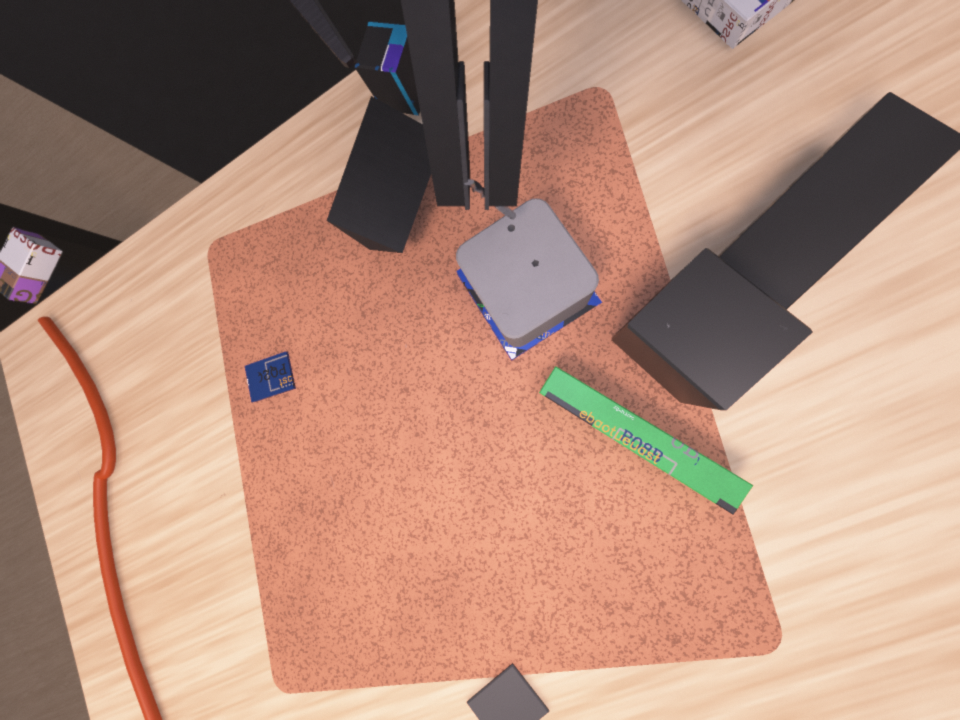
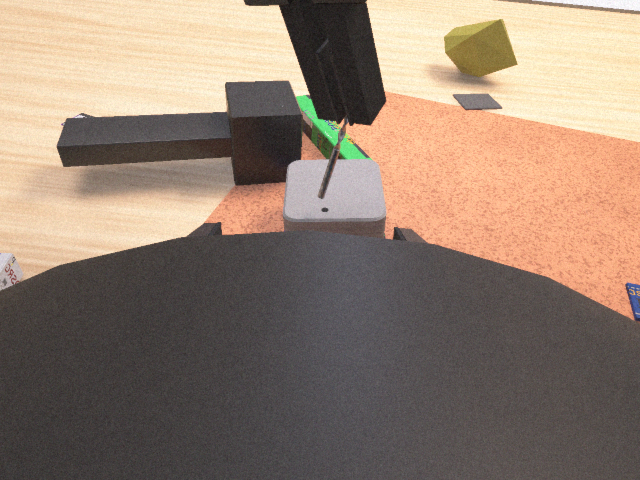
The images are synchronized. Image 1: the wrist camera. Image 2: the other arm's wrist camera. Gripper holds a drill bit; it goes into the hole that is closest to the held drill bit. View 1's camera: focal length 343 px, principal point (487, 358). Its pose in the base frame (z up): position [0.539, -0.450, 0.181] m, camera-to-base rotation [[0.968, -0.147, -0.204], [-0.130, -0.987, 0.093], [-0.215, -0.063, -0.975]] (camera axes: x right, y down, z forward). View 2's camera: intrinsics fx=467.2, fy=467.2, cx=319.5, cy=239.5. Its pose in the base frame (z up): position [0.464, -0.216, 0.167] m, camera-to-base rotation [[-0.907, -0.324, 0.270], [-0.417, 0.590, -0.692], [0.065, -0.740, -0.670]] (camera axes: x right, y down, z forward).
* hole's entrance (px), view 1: (511, 228)
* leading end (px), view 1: (512, 215)
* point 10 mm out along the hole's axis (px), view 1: (509, 216)
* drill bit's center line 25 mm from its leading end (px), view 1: (497, 203)
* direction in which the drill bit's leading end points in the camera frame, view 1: [0.30, -0.21, 0.93]
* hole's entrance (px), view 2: (324, 209)
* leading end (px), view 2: (320, 197)
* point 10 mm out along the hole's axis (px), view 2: (324, 192)
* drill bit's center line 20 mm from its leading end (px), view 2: (333, 158)
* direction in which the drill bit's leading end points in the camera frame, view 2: [-0.29, 0.82, 0.50]
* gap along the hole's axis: 7.9 mm
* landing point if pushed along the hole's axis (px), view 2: (320, 210)
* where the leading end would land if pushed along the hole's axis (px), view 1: (514, 224)

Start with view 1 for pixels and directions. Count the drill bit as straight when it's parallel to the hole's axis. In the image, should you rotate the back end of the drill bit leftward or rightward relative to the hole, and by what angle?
Rightward, 12°

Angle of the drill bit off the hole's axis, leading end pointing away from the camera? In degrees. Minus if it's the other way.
17

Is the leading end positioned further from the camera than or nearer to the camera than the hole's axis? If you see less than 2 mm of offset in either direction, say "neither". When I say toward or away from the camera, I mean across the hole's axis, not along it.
neither

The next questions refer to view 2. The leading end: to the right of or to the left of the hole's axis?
left
